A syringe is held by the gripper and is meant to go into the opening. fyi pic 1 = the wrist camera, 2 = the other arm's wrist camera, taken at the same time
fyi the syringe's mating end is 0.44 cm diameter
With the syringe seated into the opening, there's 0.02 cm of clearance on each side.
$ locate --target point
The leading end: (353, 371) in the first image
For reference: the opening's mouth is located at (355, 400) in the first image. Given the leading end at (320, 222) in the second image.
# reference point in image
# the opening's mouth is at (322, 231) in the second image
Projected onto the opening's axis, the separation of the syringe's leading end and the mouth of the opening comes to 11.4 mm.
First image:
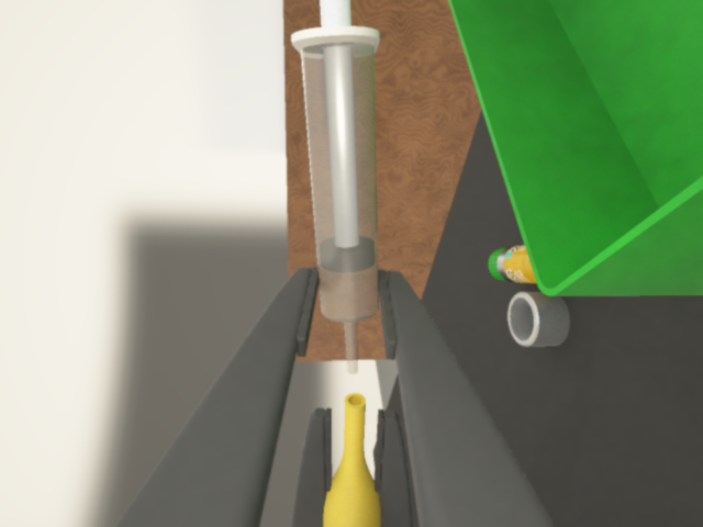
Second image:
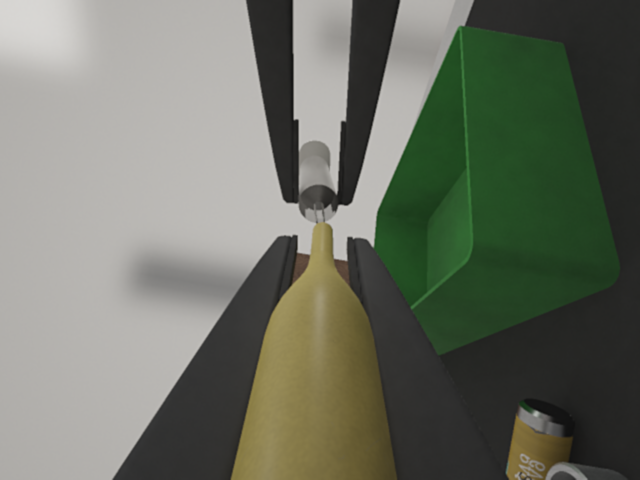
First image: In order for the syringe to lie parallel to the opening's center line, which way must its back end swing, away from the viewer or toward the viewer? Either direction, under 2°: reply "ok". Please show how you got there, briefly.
Leading end at (353, 371)
50 mm back along its center line: (346, 228)
If it were straight, that would be at (356, 231)
The difference has a component of 2.9 px away from the viewer
At about 1.12 px/mm, that's 2.9 / 1.12 = 2.6 mm
Its back end leans asin(2.6 / 50) = 3° that way, so its leading end points toward the viewer
Answer: toward

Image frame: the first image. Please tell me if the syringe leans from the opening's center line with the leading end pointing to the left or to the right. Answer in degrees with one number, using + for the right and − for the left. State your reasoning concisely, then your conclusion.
Leading end at (353, 371)
50 mm back along its center line: (346, 228)
If it were straight, that would be at (356, 231)
The difference has a component of 10.3 px to the left
At about 3.44 px/mm, that's 10.3 / 3.44 = 3.0 mm
Its back end leans asin(3.0 / 50) = 3° that way, so its leading end points to the right
Answer: +3

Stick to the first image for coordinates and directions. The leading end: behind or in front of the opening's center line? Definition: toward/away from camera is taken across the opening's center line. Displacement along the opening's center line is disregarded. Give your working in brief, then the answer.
The first image: leading end at (353, 371), opening at (355, 400)
The second image: leading end at (320, 222), opening at (322, 231)
Let g be the gap along the axis, d the offset away from the first image's camera, and s the offset to the right in the first image
s ≈ -1.0 mm
In the first image it looks 9.3 mm out along the axis: 0.73 g + 0.68 d = 9.3
In the second image it looks 3.5 mm out along the axis: 0.42 g - 0.91 d + 0.01 s = 3.5
Solving: g = 11.4 mm, d = 1.4 mm
Answer: behind
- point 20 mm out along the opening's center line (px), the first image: (356, 352)
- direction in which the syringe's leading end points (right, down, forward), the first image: [0.04, 0.93, 0.35]
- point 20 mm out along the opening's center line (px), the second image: (323, 211)
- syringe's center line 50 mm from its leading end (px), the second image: (316, 189)
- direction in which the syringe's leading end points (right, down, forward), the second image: [0.04, 0.39, -0.92]
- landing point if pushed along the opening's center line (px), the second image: (320, 234)
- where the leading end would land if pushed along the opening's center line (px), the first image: (352, 397)

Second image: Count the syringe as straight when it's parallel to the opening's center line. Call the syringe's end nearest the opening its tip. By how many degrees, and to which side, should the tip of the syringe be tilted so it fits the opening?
3° to the left
